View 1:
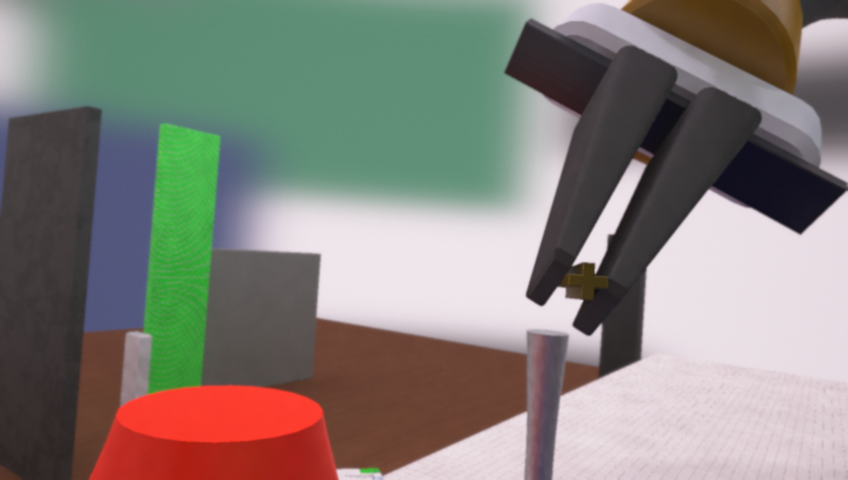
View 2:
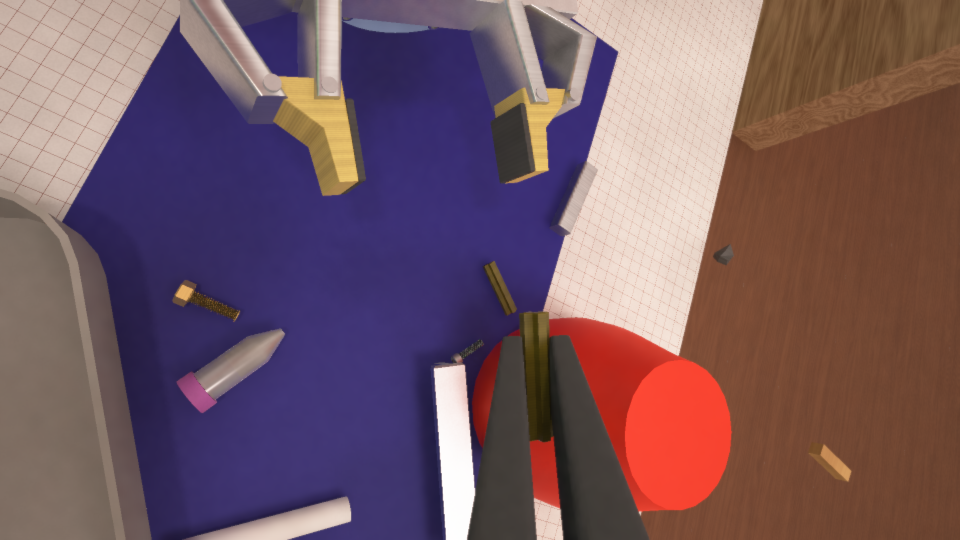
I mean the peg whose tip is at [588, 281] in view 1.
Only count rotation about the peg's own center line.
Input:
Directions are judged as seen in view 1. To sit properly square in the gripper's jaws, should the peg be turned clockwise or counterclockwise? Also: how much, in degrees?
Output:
28 degrees clockwise
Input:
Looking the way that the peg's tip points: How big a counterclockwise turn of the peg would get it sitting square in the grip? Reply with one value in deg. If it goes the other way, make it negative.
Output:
+28
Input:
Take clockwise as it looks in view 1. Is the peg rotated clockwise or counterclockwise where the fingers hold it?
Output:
Counterclockwise
